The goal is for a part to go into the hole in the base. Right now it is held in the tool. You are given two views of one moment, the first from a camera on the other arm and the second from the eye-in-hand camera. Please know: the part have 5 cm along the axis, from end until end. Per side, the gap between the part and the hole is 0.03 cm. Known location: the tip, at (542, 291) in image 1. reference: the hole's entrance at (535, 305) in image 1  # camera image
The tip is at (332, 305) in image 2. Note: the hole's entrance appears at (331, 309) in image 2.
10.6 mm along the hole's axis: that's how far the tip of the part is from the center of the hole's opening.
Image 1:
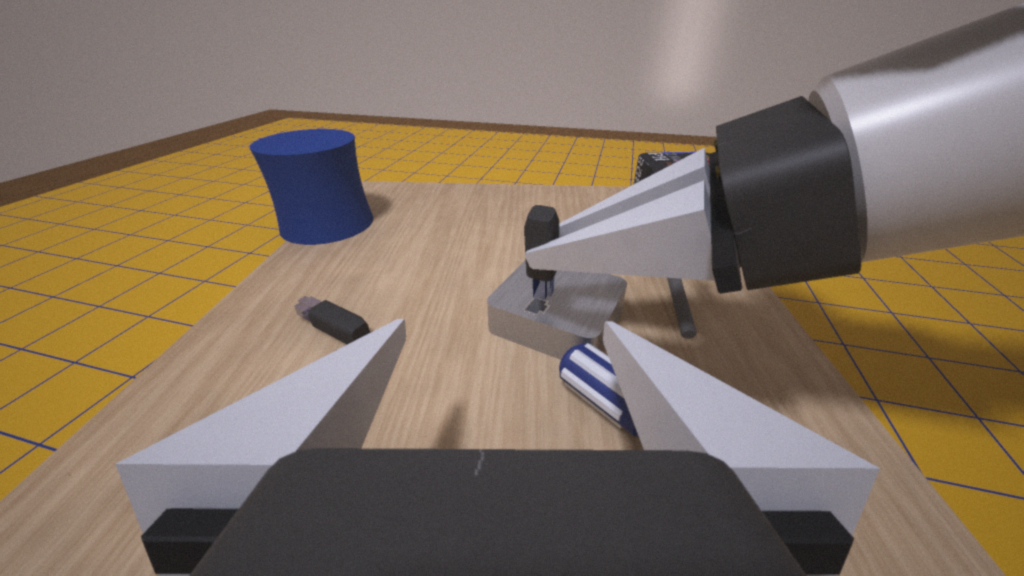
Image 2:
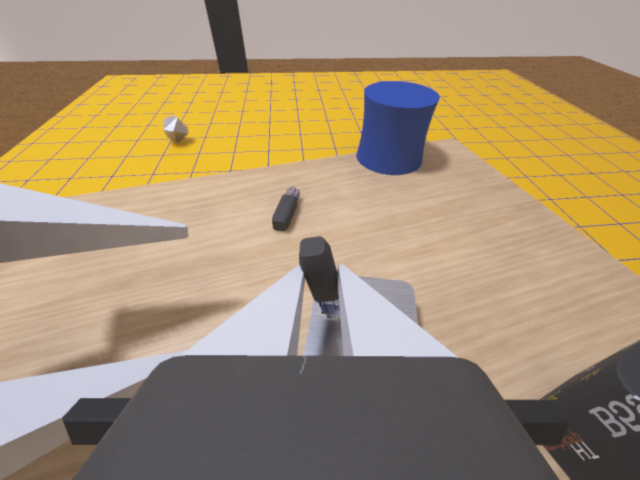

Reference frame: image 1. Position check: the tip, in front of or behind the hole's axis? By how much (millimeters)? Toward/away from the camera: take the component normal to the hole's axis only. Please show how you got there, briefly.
Image 1: tip at (542, 291), hole at (535, 305)
Image 2: tip at (332, 305), hole at (331, 309)
Let g be the gap along the axis, d the offset away from image 1's camera, and s the offset to the right in image 1
s ≈ 3.2 mm
In image 1 it looks 7.6 mm out along the axis: 0.8 g + 0.61 d - 0.01 s = 7.6
In image 2 it looks -0.1 mm across the axis (right is positive): 0.93 d + 0.36 s = -0.1
Solving: g = 10.6 mm, d = -1.3 mm
Answer: 1.3 mm in front

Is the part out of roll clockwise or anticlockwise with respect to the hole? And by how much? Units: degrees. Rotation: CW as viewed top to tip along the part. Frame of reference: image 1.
7° anticlockwise

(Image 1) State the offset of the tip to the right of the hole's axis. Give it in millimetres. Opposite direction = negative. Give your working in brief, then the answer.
Tip at (542, 291), hole at (535, 305)
Gap along the axis ≈ 10.6 mm
Pushed straight in, it lands at (541, 307)
Its miss has a component of 6.0 px to the right
Scale that way ≈ 1.85 px/mm
Offset = 6.0 / 1.85 = 3.2 mm
Answer: 3.2

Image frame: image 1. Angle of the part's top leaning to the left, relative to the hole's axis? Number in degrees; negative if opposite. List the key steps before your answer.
Tip at (542, 291)
50 mm back along its center line: (541, 213)
If it were straight, that would be at (547, 201)
The difference has a component of 5.2 px to the left
At about 2.25 px/mm, that's 5.2 / 2.25 = 2.3 mm
Its top leans asin(2.3 / 50) = 3° that way, so its tip points to the right
Answer: 3

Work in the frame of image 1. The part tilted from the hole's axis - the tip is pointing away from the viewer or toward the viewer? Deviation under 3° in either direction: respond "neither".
Away

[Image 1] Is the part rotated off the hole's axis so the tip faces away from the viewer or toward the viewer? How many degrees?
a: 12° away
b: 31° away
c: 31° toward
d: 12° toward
a
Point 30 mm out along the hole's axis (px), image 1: (537, 258)
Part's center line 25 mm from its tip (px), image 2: (323, 279)
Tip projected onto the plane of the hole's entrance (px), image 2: (331, 314)
